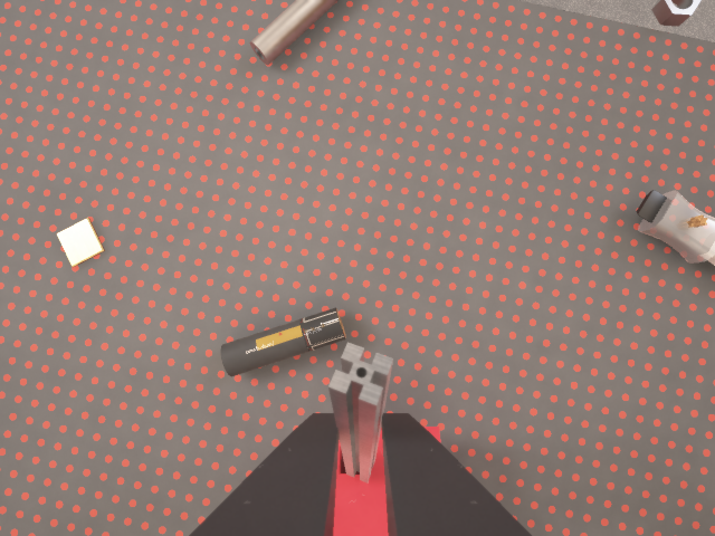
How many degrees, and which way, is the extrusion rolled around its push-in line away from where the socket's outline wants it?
21° clockwise.
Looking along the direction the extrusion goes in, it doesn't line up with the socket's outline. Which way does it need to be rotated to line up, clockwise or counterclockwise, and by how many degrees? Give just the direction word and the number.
counterclockwise 21
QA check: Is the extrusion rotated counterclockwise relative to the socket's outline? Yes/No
No
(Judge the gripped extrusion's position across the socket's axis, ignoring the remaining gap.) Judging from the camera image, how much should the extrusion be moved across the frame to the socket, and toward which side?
4 mm toward the left
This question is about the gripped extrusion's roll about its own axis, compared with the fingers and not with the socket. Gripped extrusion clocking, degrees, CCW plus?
-21°
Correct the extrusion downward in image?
No
